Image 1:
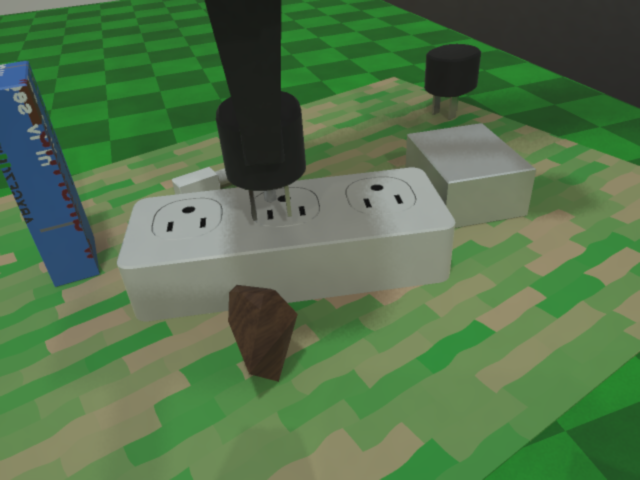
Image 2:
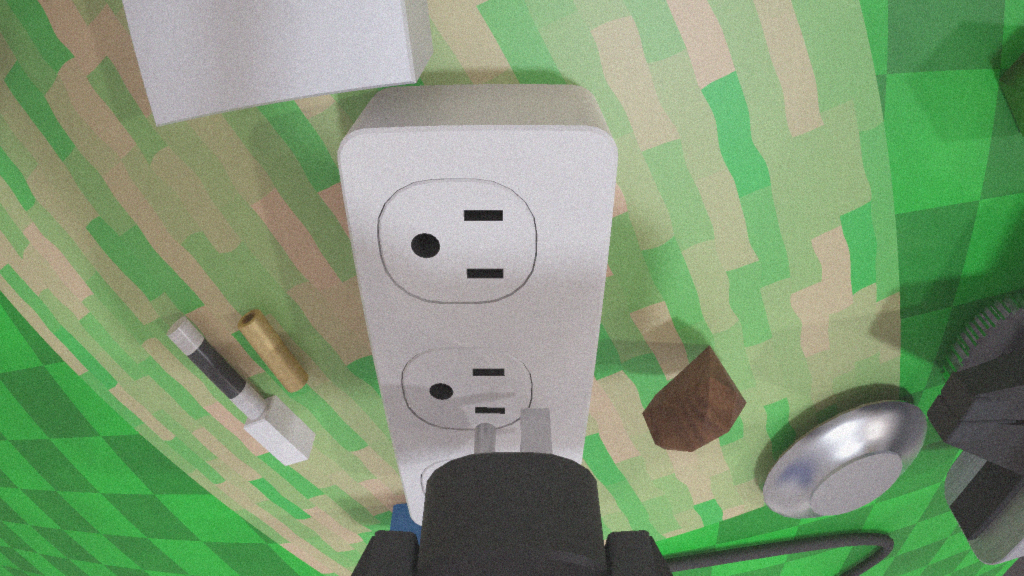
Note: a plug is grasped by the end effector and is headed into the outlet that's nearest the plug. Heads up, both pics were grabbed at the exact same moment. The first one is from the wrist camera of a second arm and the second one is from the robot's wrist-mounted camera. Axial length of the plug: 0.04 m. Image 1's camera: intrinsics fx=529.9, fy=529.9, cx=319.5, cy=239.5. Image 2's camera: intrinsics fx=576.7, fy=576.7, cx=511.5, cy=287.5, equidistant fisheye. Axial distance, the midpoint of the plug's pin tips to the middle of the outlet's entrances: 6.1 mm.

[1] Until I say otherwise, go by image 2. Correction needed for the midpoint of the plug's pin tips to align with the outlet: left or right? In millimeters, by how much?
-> left, 10.4 mm

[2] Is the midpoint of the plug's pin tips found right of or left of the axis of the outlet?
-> right

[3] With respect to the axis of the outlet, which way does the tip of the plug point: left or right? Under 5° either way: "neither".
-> neither

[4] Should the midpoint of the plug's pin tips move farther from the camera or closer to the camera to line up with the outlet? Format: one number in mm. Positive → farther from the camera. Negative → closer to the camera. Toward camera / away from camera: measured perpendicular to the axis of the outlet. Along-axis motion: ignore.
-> -4.9

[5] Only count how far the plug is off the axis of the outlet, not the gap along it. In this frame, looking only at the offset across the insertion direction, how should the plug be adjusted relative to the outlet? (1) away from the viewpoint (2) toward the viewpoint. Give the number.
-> 2
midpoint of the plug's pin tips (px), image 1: (271, 207)
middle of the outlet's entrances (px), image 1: (285, 205)
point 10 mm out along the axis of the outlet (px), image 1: (282, 184)
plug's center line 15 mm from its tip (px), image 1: (266, 172)
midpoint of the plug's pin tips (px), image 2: (511, 427)
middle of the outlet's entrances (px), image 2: (466, 391)
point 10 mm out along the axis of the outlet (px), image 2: (464, 425)
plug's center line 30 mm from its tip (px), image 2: (511, 544)
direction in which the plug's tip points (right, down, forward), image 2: [0.00, -0.59, 0.81]
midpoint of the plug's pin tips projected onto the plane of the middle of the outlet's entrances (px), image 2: (511, 407)
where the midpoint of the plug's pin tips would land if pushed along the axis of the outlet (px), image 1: (273, 221)
